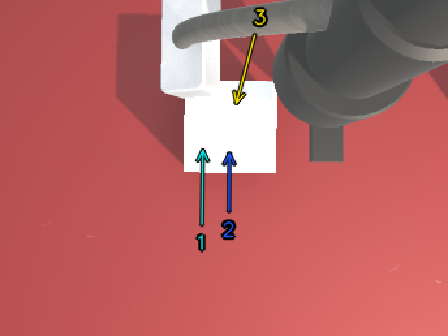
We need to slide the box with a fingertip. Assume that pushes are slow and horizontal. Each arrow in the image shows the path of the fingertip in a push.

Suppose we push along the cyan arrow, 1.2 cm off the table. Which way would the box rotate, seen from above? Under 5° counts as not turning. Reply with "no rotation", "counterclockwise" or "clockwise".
clockwise
